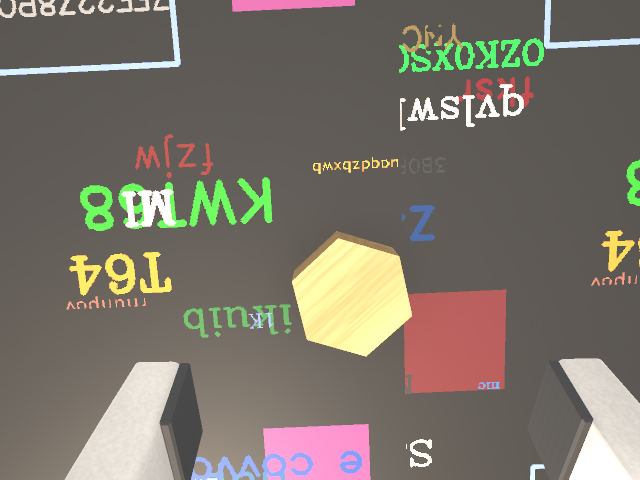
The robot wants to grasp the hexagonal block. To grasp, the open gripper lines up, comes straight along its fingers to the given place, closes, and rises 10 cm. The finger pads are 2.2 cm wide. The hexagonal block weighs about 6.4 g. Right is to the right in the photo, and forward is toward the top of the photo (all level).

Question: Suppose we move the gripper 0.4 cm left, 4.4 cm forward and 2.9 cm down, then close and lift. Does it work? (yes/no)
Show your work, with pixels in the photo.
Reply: Open fingertips: (202, 190) and (485, 188)
Their height above the table: 1.5 cm
Way in: clear.
Between the pads: nothing. They close 0.3 cm to the side of it.
Answer: no

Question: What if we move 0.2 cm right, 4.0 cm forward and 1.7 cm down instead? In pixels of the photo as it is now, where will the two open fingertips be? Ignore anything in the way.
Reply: (216, 210) and (526, 208)
